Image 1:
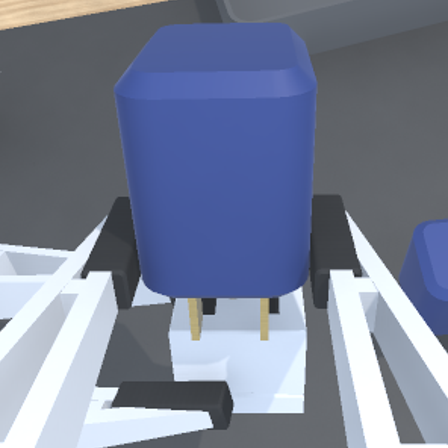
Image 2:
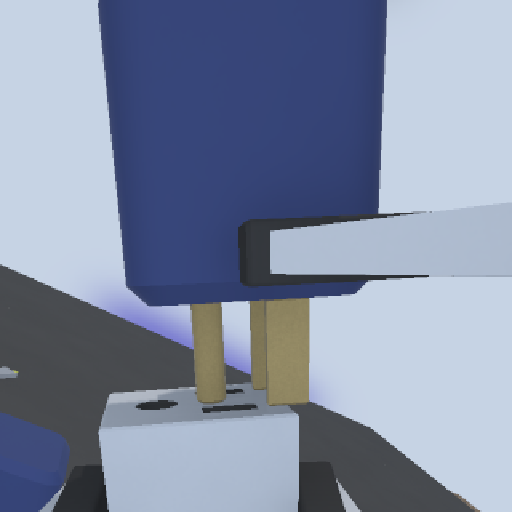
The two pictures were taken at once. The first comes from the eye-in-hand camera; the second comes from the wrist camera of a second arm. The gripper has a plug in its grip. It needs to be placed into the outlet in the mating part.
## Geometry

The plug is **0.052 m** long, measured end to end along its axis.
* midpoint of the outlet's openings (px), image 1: (239,284)
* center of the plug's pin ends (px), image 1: (232,312)
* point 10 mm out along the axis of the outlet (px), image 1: (238,245)
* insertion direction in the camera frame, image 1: [0.02, 0.86, 0.50]
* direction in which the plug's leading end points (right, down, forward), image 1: [0.02, 0.86, 0.50]
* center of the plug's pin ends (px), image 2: (247,398)
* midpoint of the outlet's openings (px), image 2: (192,402)
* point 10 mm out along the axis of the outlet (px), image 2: (188,339)
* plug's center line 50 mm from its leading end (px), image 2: (234,24)
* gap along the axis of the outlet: 0.2 mm
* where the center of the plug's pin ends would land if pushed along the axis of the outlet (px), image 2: (247,399)
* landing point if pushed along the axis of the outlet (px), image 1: (232,312)
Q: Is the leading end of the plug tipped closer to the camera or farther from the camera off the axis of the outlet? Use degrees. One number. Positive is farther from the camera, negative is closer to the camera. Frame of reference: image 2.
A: 0
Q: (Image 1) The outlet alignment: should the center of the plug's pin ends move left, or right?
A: right
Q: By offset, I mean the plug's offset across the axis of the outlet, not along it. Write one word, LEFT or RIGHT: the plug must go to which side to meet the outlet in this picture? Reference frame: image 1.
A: RIGHT
